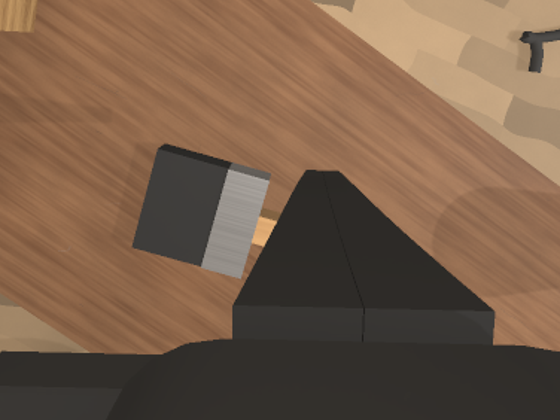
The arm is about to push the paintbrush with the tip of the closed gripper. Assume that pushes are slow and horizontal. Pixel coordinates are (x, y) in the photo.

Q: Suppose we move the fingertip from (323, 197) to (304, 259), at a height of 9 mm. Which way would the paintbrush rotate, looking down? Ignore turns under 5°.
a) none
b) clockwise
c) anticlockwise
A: b
